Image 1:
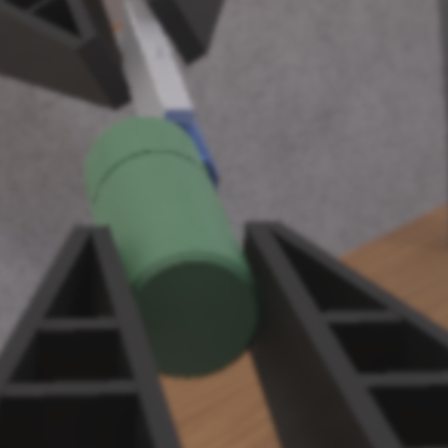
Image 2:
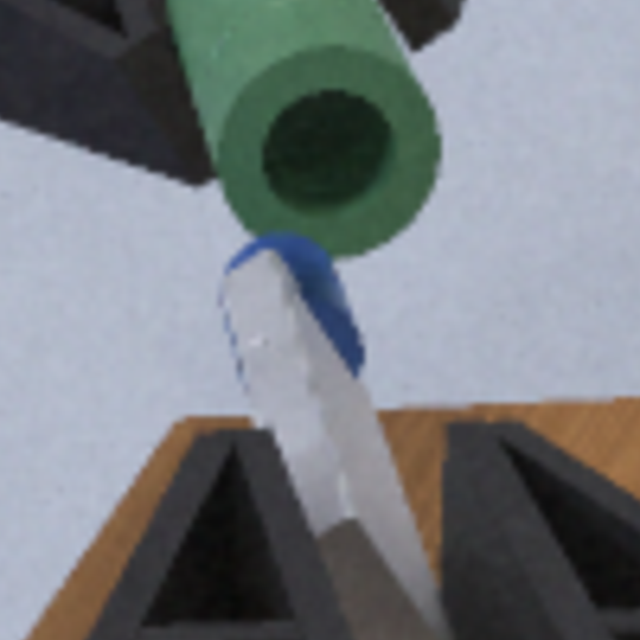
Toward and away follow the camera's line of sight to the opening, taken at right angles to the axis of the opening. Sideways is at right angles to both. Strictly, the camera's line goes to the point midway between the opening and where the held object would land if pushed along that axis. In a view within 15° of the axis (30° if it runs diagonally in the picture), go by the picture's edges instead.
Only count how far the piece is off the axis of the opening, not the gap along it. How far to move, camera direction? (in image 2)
4.4 mm toward the camera.
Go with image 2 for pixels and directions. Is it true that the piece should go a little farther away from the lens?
No
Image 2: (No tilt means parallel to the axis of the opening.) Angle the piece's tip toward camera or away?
toward
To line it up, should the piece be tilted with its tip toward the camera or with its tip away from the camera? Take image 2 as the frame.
Tilt it 3° with its tip toward the camera.
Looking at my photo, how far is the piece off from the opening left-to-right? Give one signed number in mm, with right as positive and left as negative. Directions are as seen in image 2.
-4.9 mm
